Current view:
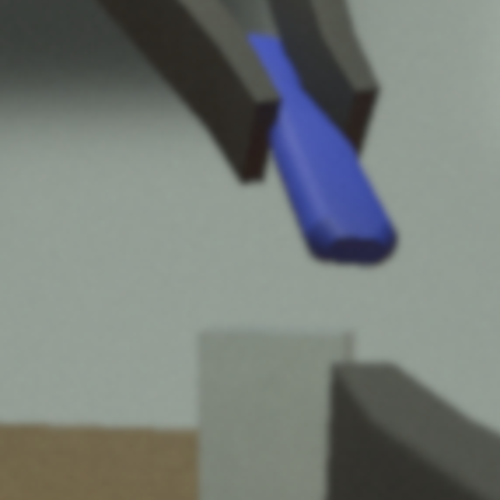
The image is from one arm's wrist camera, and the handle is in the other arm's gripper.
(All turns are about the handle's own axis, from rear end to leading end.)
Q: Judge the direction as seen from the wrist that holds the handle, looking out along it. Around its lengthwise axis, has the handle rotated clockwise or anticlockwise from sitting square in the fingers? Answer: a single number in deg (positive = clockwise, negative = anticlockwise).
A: -7
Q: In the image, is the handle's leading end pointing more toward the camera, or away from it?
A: Toward
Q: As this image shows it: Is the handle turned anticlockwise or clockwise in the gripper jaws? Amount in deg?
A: Clockwise, 7°
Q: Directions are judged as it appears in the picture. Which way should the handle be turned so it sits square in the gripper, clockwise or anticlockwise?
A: Anticlockwise
